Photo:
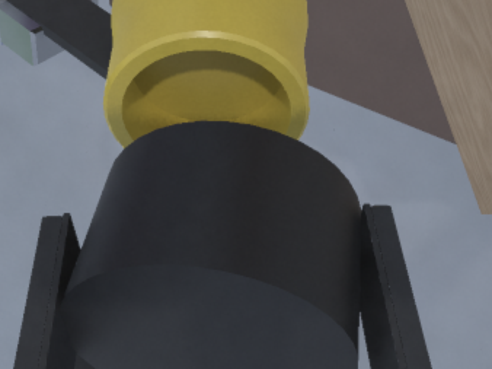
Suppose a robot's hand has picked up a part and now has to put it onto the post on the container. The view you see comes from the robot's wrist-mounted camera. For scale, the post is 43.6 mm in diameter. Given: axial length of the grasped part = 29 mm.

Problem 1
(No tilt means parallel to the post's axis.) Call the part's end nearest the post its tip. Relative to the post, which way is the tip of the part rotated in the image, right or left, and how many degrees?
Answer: Right, 8.7 degrees

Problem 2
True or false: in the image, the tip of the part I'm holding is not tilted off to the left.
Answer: True

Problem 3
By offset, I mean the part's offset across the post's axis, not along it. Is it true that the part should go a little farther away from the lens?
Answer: No

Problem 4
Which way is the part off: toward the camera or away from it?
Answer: Away from the camera, 3.2 mm.

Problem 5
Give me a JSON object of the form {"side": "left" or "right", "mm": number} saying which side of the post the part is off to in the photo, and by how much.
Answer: {"side": "right", "mm": 5.4}

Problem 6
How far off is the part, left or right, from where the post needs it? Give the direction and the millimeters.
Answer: 5.4 mm right
